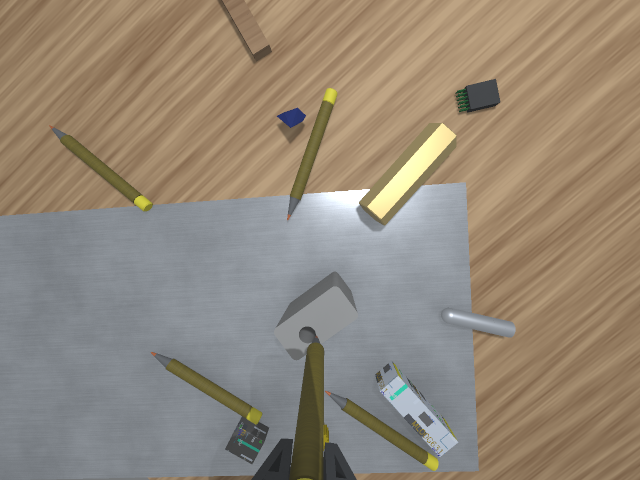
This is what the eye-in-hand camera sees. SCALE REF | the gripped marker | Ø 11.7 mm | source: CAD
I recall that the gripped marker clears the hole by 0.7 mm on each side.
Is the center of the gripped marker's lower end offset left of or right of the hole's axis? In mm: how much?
Right, 7.1 mm

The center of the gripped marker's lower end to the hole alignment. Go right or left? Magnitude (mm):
Left, 7.1 mm

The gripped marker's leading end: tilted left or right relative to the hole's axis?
Left

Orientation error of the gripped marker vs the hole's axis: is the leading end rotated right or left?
Left

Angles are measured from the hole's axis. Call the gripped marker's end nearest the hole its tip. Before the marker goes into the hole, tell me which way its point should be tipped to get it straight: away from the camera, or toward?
Away

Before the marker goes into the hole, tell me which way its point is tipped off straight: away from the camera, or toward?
Toward
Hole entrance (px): (307, 334)
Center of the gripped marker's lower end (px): (316, 336)
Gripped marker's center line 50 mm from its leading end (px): (313, 374)
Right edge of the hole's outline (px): (315, 336)
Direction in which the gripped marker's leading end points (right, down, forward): [0.02, -0.08, 1.00]
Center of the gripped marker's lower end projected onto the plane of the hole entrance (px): (316, 336)
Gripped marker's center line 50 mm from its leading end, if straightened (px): (311, 370)
